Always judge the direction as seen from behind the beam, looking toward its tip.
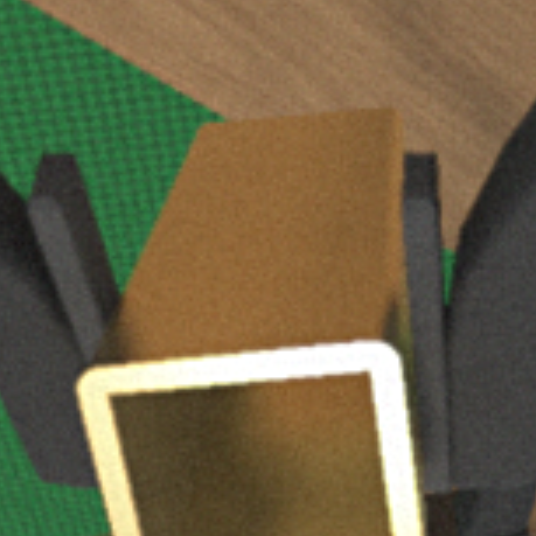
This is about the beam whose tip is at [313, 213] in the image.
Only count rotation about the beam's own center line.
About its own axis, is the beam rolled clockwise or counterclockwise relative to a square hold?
Counterclockwise
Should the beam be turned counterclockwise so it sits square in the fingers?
No
